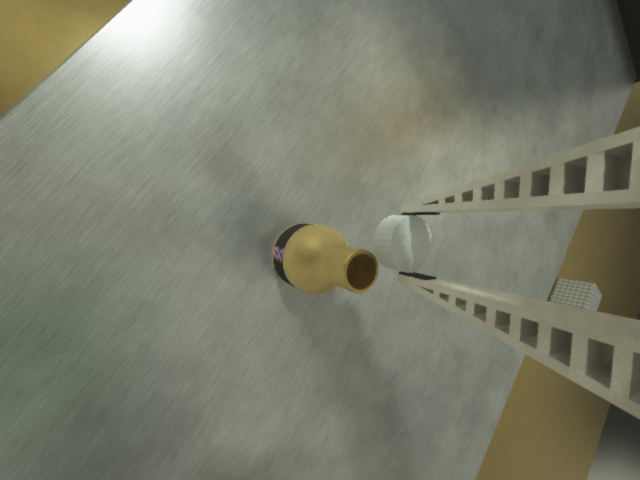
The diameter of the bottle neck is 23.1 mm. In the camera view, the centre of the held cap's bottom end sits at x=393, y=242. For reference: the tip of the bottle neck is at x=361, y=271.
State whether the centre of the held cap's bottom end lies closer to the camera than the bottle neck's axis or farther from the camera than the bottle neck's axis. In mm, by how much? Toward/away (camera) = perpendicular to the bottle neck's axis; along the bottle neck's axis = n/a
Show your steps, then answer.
Leading end at x=393, y=242, bottle neck at x=361, y=271
Gap along the axis ≈ 2.5 mm
Pushed straight on, it lands at x=390, y=241
Its miss has a component of 22.8 px farther from the camera
Scale that way ≈ 1.46 px/mm
Offset = 22.8 / 1.46 = 15.6 mm
Answer: 15.6 mm farther

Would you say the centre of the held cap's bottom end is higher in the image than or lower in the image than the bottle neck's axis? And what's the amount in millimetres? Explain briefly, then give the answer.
Leading end at x=393, y=242, bottle neck at x=361, y=271
Gap along the axis ≈ 2.5 mm
Pushed straight on, it lands at x=390, y=241
Its miss has a component of 34.6 px up in the image
Scale that way ≈ 1.87 px/mm
Offset = 34.6 / 1.87 = 18.5 mm
Answer: 18.5 mm higher
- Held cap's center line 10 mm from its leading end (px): x=407, y=243
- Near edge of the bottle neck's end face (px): x=344, y=269
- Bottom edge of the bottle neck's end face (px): x=358, y=292
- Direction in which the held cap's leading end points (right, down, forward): [-0.48, -0.07, 0.88]
